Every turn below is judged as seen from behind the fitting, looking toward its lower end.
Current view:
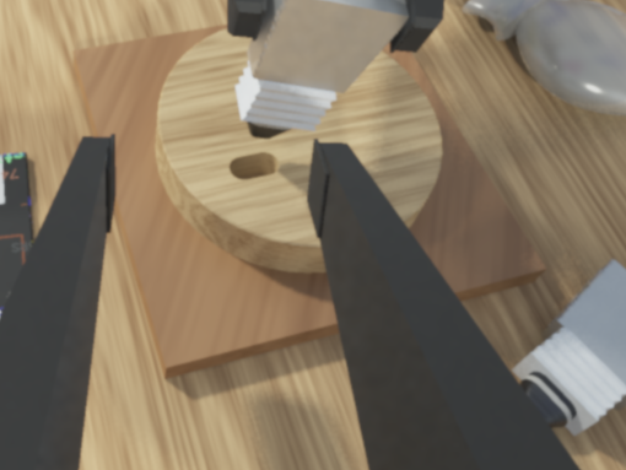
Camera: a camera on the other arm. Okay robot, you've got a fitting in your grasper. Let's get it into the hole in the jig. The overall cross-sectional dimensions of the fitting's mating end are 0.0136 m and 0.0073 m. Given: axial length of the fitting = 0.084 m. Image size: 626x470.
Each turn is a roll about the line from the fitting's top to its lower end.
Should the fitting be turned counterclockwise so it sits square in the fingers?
No
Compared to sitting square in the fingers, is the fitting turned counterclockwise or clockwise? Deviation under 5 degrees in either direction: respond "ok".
Counterclockwise
